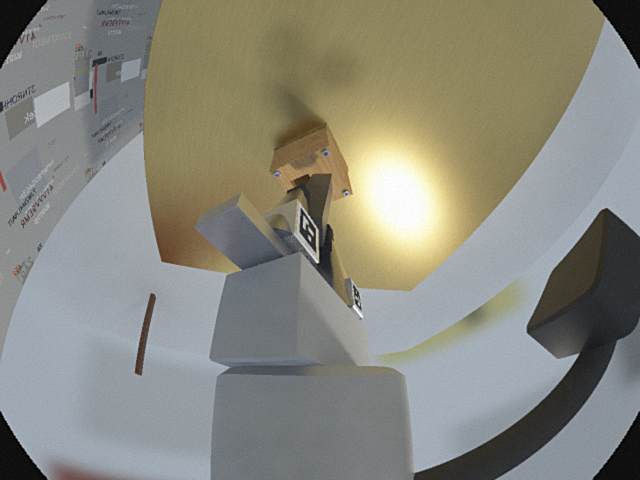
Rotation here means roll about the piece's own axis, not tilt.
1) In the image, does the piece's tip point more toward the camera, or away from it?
away
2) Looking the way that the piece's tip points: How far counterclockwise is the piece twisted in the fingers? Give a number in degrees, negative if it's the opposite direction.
-22
